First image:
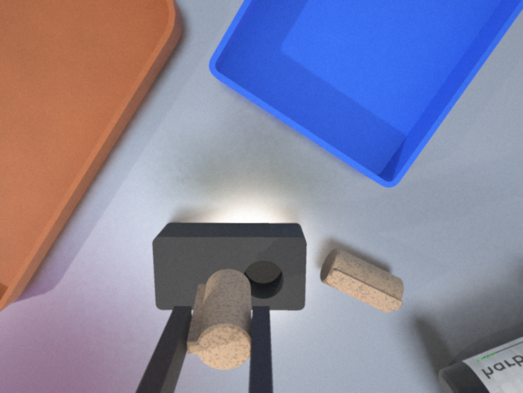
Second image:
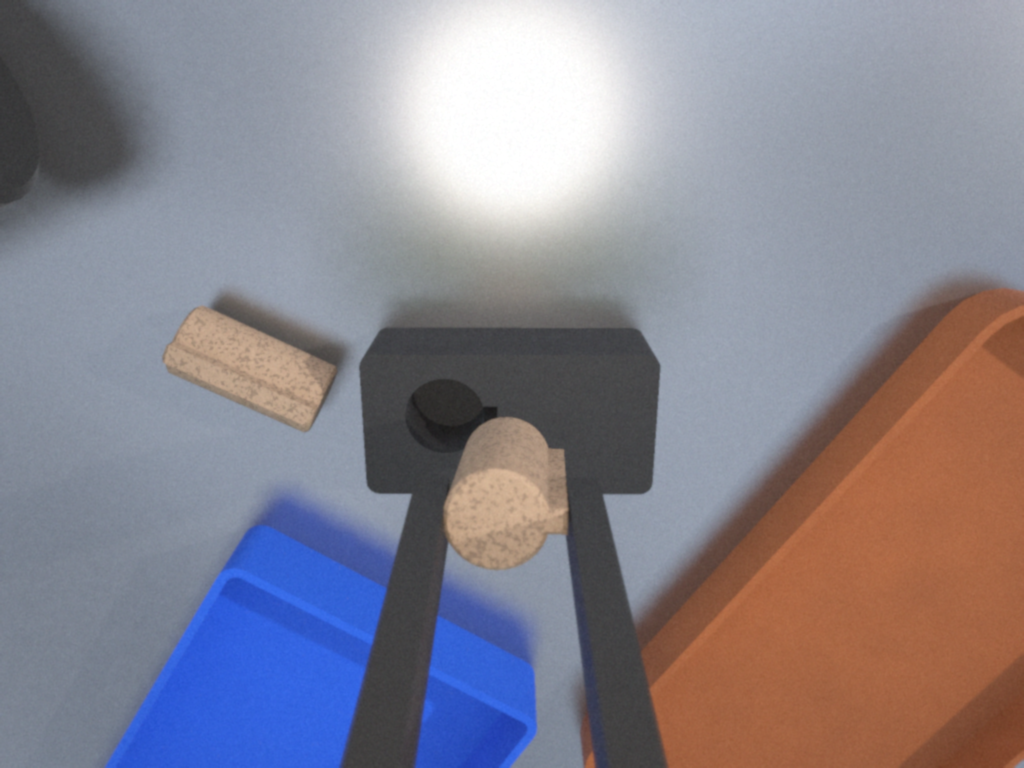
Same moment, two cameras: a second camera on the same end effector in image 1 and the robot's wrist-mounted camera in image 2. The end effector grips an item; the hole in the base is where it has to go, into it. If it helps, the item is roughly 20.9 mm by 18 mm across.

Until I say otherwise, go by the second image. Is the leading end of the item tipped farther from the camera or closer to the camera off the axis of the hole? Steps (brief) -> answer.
If it were straight, the item would be seen about 24° from end-on
It's seen about 17° from end-on
Its rear end leans 24 - 17 = 7° closer to the camera, so its leading end points farther from the camera
So: farther
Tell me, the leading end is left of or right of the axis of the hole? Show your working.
Leading end at (507, 457), hole at (444, 416)
Gap along the axis ≈ 15.3 mm
Pushed straight in, it lands at (507, 429)
Its miss has a component of 63.6 px right
Scale that way ≈ 4.38 px/mm
Offset = 63.6 / 4.38 = 14.5 mm
So: right
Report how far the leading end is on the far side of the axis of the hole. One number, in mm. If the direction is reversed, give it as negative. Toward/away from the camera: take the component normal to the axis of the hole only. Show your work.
The second image: leading end at (507, 457), hole at (444, 416)
The first image: leading end at (228, 287), hole at (263, 279)
Let g be the gap along the axis, d the offset away from the second image's camera, and s the offset to the right in the second image
s ≈ 14.5 mm
In the second image it looks 5.7 mm out along the axis: 0.37 g + 0.92 d - 0.1 s = 5.7
In the first image it looks 3.0 mm out along the axis: 0.4 g - 0.91 d - 0.12 s = 3.0
Solving: g = 15.4 mm, d = 1.6 mm
So: +1.6
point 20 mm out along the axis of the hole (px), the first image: (263, 300)
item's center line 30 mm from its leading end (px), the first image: (225, 336)
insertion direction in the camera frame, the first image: [0.00, -0.20, 0.98]
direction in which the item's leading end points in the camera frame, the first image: [-0.04, -0.33, 0.94]
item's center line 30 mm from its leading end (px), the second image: (498, 509)
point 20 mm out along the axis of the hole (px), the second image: (437, 452)
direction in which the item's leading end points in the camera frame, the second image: [0.04, -0.20, 0.98]
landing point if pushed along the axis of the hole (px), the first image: (231, 272)
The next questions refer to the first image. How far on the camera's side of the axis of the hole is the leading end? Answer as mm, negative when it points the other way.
+2.0
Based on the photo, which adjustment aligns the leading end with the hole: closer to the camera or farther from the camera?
farther
